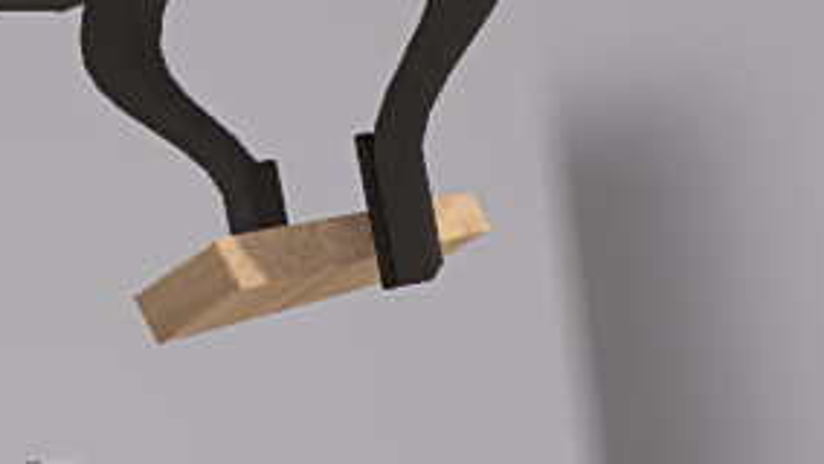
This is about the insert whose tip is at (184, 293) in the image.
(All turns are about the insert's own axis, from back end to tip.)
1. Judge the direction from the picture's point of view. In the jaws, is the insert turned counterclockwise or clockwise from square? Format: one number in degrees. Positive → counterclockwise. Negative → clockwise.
19

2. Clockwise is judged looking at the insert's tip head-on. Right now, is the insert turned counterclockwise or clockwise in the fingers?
counterclockwise
